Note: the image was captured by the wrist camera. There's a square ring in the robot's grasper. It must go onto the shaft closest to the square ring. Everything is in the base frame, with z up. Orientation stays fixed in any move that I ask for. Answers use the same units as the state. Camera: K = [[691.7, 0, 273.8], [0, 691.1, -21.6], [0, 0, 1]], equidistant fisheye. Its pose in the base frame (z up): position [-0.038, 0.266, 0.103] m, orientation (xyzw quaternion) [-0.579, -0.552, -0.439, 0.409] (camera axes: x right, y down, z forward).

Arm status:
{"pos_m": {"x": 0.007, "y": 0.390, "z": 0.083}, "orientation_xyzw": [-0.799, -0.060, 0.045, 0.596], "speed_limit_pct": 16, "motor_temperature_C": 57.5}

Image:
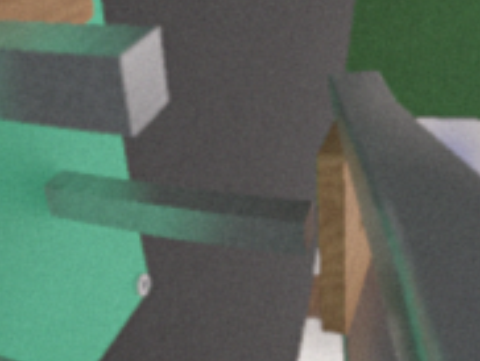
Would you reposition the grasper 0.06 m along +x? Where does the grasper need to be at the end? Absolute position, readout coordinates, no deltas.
{"x": 0.067, "y": 0.390, "z": 0.083}
